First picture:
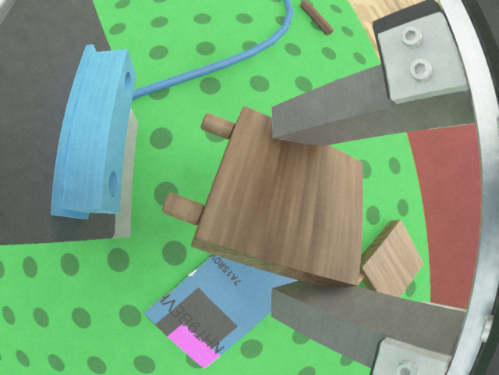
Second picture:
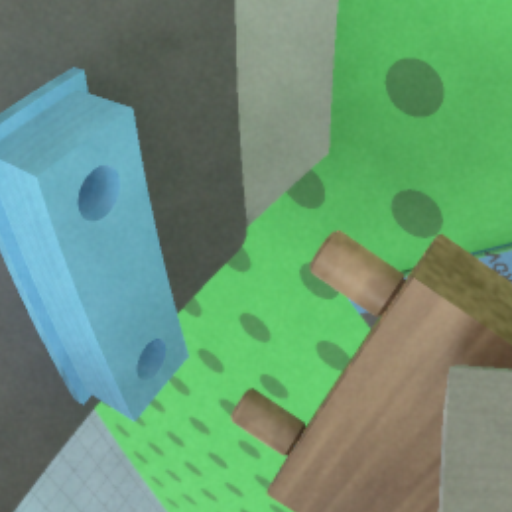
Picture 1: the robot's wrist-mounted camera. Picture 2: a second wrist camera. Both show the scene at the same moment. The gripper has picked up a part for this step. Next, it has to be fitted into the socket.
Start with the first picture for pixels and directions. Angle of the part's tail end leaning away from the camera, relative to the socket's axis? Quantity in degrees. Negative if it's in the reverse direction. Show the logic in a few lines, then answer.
If it were straight, the part would be seen about 87° from end-on
It's seen about 83° from end-on
Its tail end leans 87 - 83 = 4° towards the camera, so its tip points away from the camera
=> -4
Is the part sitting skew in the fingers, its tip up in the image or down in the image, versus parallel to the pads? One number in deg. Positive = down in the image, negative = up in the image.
-21
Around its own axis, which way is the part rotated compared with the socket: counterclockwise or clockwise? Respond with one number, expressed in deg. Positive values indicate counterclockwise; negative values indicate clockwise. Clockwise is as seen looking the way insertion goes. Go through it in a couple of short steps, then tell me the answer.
Across its tip, its midline runs from (161, 211) to (206, 114)
Matched to the socket, that would run from (162, 215) to (208, 105)
So it's rolled about 17° clockwise
=> -17
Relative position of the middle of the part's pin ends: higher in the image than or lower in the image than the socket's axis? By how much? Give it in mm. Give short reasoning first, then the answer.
Tip at (185, 156), socket at (119, 129)
Gap along the axis ≈ 21.0 mm
Pushed straight in, it lands at (123, 156)
Its miss has a component of 27.3 px down in the image
Scale that way ≈ 3.14 px/mm
Offset = 27.3 / 3.14 = 8.7 mm
=> 8.7 mm lower
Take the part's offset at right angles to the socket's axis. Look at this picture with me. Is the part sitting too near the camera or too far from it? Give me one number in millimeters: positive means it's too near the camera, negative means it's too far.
-5.4 mm
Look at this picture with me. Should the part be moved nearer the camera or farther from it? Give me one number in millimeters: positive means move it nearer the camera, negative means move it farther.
+5.4 mm
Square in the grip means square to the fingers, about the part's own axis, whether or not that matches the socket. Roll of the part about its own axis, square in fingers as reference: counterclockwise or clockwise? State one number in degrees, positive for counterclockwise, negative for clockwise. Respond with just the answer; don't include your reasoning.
-25
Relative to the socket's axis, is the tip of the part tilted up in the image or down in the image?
Up
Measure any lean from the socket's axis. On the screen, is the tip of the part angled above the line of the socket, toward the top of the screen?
Yes
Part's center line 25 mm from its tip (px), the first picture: (256, 184)
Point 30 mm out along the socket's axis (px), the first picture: (215, 129)
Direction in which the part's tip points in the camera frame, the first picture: [-0.92, -0.35, -0.17]
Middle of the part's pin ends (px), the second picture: (274, 334)
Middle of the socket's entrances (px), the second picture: (126, 287)
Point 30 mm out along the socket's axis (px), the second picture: (294, 372)
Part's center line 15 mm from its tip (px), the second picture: (359, 391)
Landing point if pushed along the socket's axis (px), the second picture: (168, 283)
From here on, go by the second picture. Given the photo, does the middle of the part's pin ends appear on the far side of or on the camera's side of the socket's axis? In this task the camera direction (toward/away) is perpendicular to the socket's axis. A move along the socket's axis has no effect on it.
Far side
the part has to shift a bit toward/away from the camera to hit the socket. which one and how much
toward, 9.6 mm
